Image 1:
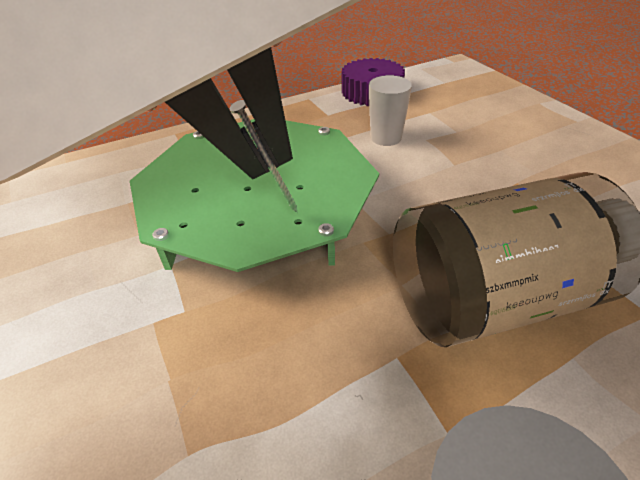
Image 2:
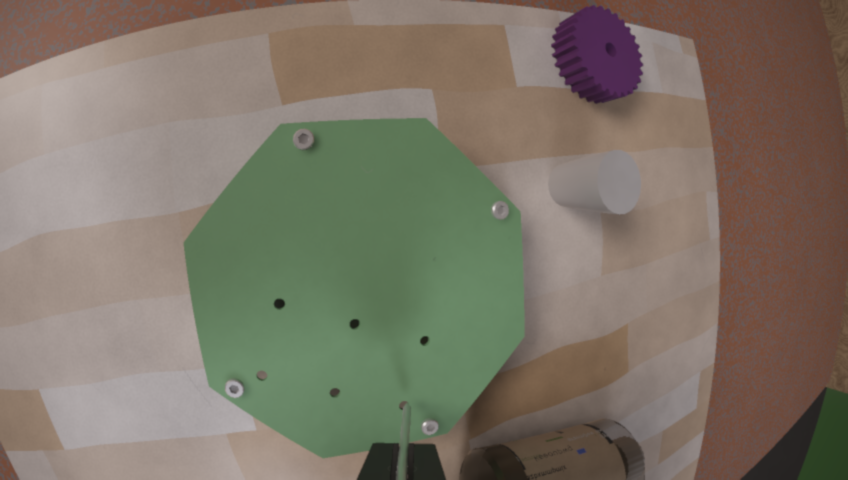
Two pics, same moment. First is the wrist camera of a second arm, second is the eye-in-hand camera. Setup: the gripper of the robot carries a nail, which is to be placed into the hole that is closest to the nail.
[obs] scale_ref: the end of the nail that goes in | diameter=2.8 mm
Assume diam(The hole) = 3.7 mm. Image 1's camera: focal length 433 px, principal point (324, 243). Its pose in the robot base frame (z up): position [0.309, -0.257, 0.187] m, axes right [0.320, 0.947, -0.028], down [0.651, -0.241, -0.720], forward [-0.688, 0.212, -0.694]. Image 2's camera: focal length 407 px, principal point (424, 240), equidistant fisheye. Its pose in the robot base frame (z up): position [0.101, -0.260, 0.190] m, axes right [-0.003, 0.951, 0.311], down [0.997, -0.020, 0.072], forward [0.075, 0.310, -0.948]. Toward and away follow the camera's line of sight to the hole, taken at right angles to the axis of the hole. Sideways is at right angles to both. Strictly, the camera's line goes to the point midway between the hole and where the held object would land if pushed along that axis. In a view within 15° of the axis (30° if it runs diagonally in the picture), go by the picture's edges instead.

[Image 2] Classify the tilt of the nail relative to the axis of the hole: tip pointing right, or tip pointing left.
right
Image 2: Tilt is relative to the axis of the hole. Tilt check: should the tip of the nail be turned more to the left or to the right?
left
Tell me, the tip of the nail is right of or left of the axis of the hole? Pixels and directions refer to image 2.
right
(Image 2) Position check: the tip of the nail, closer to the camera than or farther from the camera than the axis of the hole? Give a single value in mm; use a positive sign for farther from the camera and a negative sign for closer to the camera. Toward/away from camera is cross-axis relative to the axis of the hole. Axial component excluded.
-2
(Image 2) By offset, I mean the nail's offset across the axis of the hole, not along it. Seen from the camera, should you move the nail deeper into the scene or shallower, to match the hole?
Deeper
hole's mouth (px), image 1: (298, 221)
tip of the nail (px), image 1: (297, 213)
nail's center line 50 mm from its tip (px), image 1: (245, 120)
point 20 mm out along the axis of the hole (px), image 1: (294, 184)
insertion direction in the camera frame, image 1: [0.03, 0.72, 0.69]
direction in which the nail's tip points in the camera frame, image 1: [0.32, 0.60, 0.73]
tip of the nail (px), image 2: (407, 402)
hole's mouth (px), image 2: (403, 405)
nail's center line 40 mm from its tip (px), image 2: (402, 471)
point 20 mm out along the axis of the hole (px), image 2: (421, 433)
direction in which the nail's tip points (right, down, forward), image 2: [0.00, -0.08, 1.00]
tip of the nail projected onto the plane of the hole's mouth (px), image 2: (405, 399)
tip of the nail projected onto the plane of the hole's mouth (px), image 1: (298, 218)
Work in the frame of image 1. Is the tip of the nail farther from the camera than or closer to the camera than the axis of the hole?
farther
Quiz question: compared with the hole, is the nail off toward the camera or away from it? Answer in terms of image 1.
Away from it
